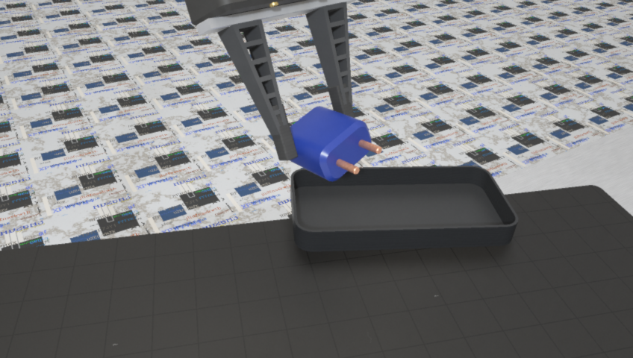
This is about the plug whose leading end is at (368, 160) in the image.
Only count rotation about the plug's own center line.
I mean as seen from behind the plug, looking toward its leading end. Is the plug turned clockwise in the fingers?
yes
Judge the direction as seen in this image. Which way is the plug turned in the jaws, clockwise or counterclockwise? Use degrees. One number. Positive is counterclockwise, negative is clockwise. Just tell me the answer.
20
